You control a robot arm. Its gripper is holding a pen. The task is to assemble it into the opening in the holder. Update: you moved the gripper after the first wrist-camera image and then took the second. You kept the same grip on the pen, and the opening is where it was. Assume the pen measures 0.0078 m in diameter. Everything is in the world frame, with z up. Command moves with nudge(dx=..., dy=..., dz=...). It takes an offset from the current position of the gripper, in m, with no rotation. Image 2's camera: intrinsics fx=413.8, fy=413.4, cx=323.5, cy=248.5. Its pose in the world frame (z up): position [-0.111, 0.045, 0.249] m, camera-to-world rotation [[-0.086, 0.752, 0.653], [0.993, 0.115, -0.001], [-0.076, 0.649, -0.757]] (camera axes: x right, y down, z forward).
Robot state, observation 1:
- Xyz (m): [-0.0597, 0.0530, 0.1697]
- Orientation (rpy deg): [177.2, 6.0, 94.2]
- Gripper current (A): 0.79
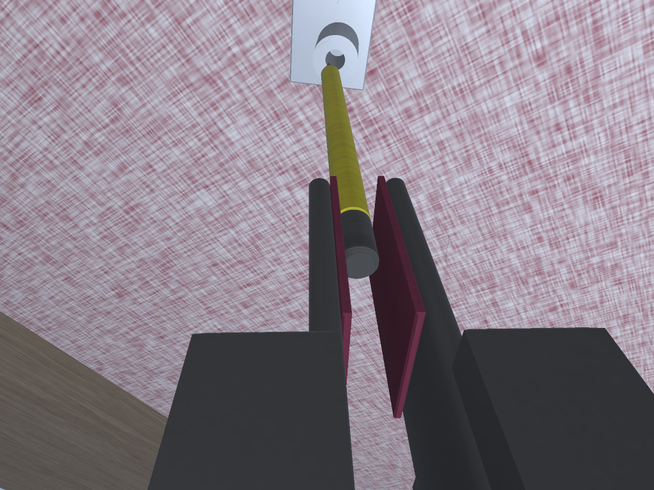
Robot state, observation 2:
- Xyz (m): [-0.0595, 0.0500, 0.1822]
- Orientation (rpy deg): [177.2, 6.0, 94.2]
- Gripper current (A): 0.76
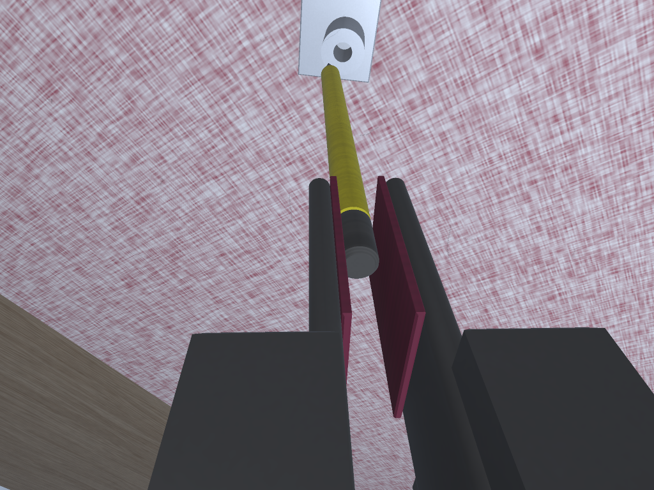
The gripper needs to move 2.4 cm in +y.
nudge(dx=0.0000, dy=0.0240, dz=0.0000)

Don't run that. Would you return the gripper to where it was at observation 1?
nudge(dx=-0.0002, dy=0.0030, dz=-0.0125)
